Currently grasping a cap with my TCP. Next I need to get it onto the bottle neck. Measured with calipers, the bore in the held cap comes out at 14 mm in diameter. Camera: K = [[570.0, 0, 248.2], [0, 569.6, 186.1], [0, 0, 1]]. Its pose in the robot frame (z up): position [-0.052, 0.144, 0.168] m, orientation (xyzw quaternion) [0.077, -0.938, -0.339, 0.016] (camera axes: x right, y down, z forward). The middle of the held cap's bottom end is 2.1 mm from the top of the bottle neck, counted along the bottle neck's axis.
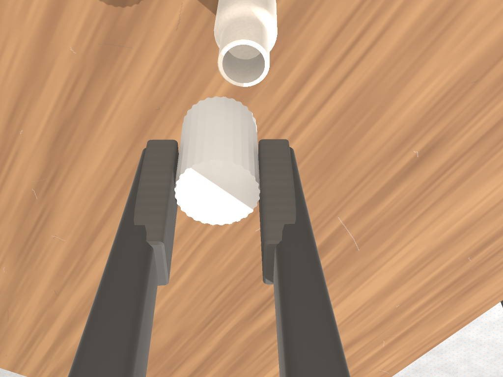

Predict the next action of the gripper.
Tilt the cap's rear end 2 degrees left, pivoting on its leading end. Move the cap 5 mm right and 19 mm to the near side. Then guide it straight on.

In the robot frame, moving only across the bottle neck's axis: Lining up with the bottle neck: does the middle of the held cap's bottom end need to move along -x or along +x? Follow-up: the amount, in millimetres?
-x, 4 mm

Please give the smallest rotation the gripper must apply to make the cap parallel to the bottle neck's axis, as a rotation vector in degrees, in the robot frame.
[0, 2, 0]

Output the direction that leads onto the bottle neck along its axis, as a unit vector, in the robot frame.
[0.00, 0.00, -1.00]

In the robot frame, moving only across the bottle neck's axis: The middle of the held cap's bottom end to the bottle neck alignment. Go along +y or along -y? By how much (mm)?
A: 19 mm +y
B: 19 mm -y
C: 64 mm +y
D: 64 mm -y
B

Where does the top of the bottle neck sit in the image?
(243, 64)

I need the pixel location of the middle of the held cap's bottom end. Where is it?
(219, 128)

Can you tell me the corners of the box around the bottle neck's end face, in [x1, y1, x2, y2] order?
[217, 40, 269, 87]

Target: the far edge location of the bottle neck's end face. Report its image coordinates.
(241, 87)

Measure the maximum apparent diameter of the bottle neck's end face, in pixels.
52 px

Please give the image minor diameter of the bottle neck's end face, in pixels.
47 px

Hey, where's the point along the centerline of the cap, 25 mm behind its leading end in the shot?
(217, 188)

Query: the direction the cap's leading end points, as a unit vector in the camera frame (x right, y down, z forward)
[-0.02, -0.64, 0.77]

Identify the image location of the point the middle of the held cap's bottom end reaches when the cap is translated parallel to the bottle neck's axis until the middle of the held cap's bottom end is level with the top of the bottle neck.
(220, 124)

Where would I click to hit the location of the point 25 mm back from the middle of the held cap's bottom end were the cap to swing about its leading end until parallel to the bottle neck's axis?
(213, 187)
